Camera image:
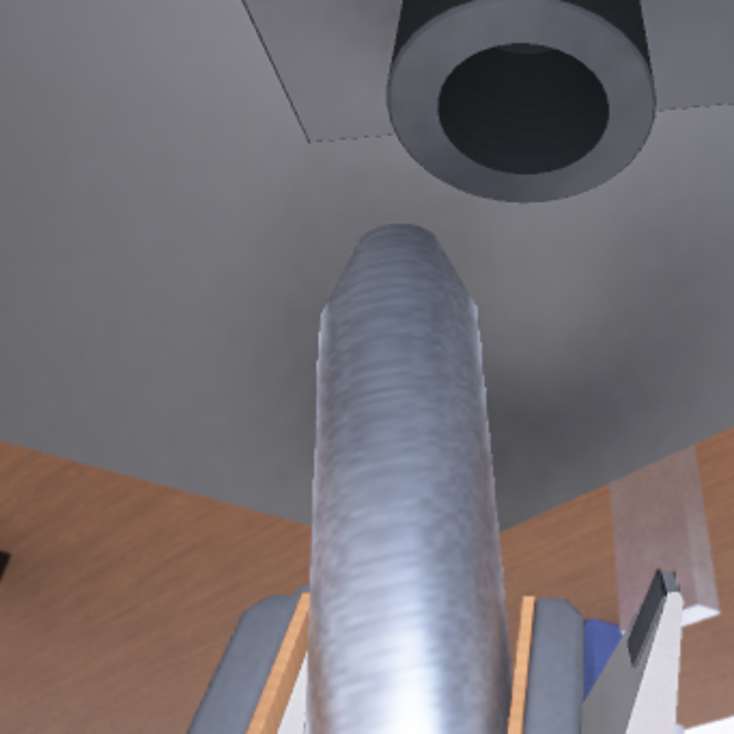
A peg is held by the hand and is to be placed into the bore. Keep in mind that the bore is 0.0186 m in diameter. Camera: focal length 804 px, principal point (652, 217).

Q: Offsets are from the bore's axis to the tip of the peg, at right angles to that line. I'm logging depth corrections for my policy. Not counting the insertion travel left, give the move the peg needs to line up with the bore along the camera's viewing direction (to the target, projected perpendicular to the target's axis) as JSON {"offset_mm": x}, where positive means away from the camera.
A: {"offset_mm": -22.4}
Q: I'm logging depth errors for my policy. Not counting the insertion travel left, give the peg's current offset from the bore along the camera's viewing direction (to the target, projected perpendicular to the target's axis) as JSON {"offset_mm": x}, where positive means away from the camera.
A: {"offset_mm": 22.4}
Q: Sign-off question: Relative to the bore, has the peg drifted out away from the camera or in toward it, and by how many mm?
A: Out away from the camera, 22.4 mm
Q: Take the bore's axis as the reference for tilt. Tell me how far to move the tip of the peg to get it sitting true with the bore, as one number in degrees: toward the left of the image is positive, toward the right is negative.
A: -7°
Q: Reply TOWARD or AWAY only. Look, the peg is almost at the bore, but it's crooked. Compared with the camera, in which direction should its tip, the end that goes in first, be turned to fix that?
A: AWAY
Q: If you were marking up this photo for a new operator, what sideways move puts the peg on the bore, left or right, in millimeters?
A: Right, 13.0 mm
